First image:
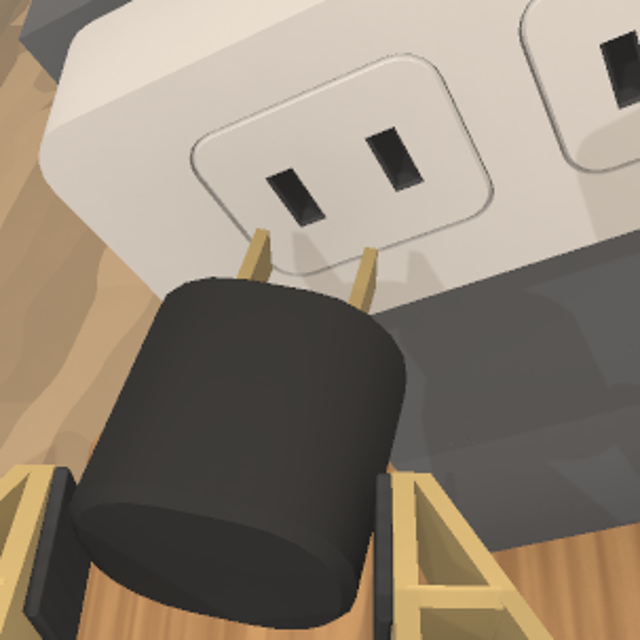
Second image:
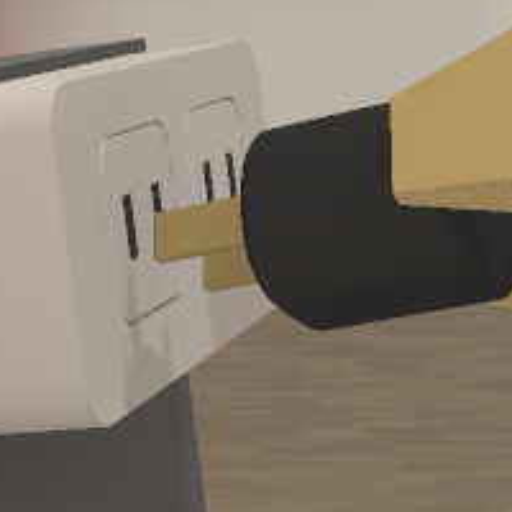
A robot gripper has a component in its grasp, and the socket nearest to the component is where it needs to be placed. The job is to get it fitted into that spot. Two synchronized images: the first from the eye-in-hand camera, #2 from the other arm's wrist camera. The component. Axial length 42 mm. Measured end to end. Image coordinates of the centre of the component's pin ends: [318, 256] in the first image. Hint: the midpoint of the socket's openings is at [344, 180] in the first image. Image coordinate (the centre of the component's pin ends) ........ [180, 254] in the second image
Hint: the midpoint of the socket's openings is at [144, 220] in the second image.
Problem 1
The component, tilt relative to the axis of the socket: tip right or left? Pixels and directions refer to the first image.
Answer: Right

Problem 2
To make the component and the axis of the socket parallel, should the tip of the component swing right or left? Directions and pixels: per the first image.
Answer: Left

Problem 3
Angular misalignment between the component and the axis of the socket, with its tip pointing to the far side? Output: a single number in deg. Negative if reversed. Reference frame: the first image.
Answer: 0.8

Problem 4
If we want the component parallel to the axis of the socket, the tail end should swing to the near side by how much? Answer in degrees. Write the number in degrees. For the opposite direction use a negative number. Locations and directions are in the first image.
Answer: -0.8

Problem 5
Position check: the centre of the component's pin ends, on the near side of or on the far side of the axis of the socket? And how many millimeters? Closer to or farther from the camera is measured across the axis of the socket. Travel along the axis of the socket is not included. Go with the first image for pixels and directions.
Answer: Far side, 6.4 mm

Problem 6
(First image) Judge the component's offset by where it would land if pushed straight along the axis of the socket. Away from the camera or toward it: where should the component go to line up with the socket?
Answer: Toward it

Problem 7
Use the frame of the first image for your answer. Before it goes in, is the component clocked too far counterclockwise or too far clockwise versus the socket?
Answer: clockwise

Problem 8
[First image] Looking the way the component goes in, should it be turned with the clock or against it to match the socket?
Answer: Against it

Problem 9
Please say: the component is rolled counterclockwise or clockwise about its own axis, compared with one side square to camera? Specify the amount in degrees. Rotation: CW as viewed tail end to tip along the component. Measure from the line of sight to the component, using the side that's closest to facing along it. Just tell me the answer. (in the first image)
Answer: Counterclockwise, 14.5°
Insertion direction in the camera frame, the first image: [0.00, -0.84, 0.53]
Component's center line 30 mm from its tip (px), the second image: [395, 210]
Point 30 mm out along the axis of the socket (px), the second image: [369, 197]
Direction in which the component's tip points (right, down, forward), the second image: [-0.86, 0.15, 0.50]
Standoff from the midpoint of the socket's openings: 5.9 mm
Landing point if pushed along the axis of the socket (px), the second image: [136, 258]
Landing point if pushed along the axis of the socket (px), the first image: [319, 220]
